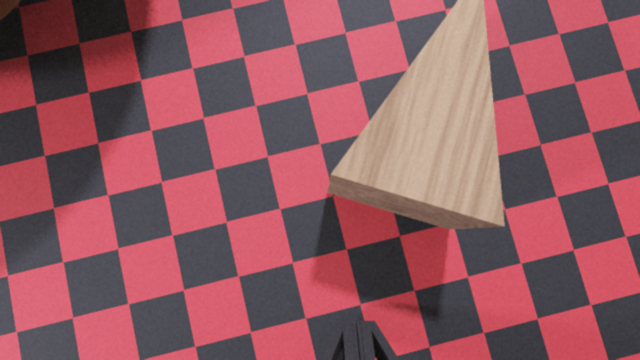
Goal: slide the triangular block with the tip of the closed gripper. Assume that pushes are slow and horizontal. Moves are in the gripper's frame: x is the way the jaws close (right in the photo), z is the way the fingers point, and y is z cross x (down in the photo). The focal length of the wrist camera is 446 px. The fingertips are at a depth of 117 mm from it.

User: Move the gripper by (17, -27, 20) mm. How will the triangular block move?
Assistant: It slides, and turns counterclockwise by about 10° (seen from above).
